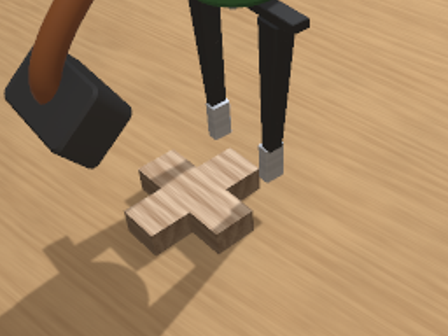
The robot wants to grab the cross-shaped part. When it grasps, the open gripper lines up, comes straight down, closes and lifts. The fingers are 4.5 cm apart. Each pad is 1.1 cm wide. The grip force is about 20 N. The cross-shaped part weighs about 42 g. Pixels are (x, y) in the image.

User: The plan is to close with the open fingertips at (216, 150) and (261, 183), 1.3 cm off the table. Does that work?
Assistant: Yes.
